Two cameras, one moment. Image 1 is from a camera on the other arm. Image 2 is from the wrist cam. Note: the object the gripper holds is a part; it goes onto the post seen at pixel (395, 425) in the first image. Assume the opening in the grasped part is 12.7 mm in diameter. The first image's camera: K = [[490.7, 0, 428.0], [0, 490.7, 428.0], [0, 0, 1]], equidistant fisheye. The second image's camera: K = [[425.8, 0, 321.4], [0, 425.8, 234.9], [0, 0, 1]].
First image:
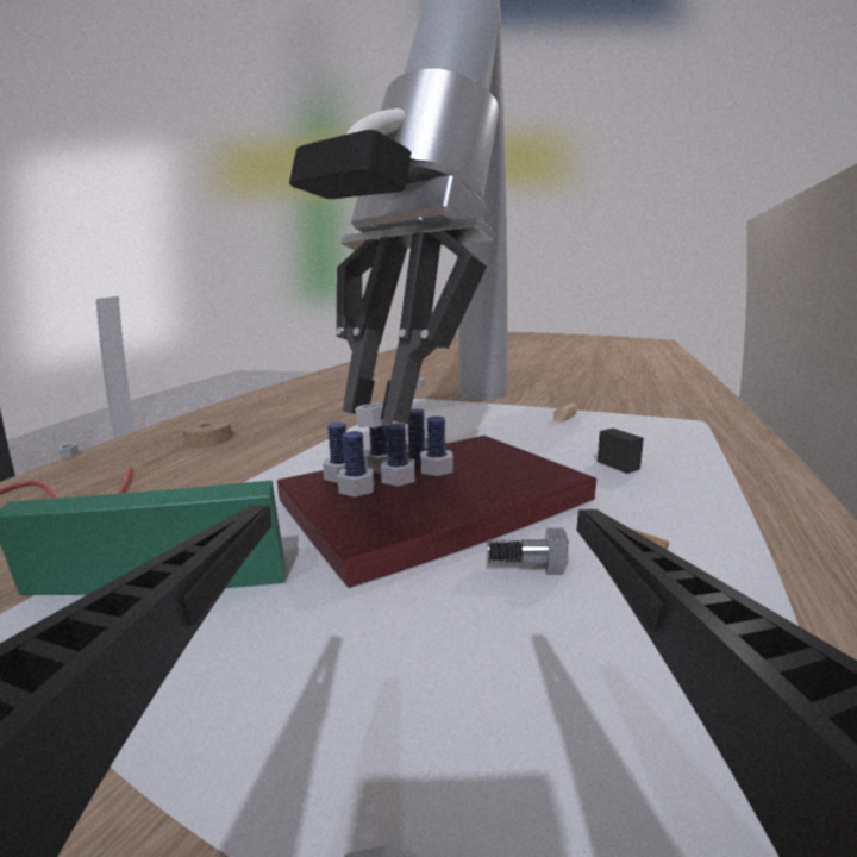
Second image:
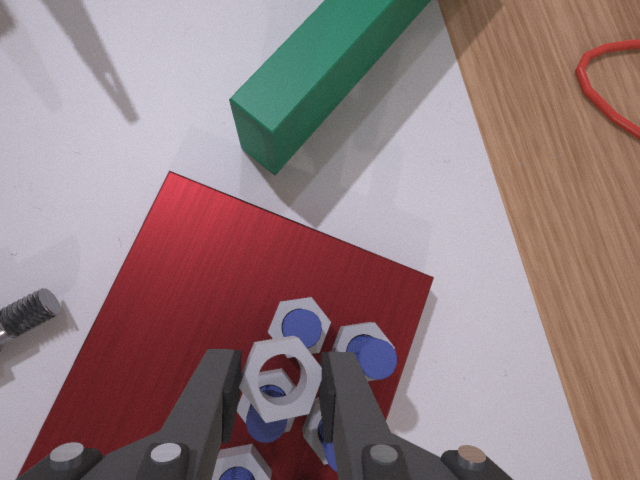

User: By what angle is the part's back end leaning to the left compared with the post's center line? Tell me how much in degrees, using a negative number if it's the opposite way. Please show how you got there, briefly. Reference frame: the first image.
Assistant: Leading end at (375, 423)
10 mm back along its center line: (373, 406)
If it were straight, that would be at (375, 406)
The difference has a component of 1.4 px to the left
At about 1.81 px/mm, that's 1.4 / 1.81 = 0.8 mm
Its back end leans asin(0.8 / 10) = 5° that way, so its leading end points to the right
=> +5
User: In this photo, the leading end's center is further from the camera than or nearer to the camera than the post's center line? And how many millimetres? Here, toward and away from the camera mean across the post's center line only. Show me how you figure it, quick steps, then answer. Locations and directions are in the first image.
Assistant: The first image: leading end at (375, 423), post at (395, 425)
The second image: leading end at (278, 373), post at (266, 421)
Let g be the gap along the axis, d the offset away from the first image's camera, and s the offset to the right in the first image
s ≈ -11.3 mm
In the first image it looks 1.6 mm out along the axis: 0.96 g + 0.27 d + 0.01 s = 1.6
In the second image it looks 1.2 mm across the axis (right is positive): 0.77 d - 0.63 s = 1.2
Solving: g = 3.9 mm, d = -7.7 mm
=> 7.7 mm nearer
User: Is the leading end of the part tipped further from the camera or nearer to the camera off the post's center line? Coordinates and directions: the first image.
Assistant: nearer
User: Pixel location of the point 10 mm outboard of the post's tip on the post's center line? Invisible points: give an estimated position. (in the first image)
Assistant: (395, 408)
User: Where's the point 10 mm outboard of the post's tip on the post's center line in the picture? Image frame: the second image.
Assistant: (265, 430)
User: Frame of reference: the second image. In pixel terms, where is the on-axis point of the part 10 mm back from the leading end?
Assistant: (282, 379)
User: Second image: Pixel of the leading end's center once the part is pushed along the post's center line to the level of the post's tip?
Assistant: (278, 371)
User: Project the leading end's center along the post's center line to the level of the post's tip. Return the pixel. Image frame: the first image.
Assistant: (376, 430)
